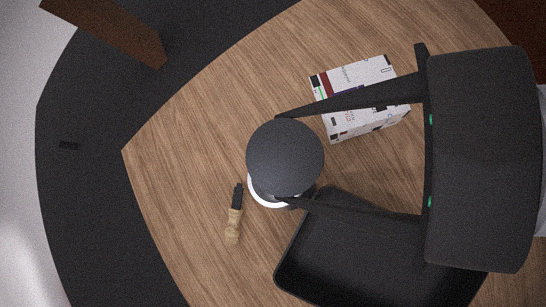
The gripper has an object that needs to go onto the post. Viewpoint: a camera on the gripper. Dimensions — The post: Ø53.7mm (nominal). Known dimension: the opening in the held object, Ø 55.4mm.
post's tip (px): (273, 179)
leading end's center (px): (289, 157)
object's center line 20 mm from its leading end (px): (283, 157)
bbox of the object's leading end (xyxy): [255, 121, 324, 192]
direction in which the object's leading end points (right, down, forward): [0.28, 0.00, 0.96]

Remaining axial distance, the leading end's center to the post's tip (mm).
Can't tell exactly at this size: roughly 3 to 23 mm. A closer look would settle it.
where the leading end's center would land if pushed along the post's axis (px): (291, 158)
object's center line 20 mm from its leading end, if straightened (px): (283, 154)
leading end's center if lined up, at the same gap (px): (269, 179)

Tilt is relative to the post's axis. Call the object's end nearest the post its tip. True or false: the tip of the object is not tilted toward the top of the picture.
False

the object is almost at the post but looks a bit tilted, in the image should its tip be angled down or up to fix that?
its tip should be angled down.

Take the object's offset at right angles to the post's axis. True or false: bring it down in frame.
True

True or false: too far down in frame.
False
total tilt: 6°
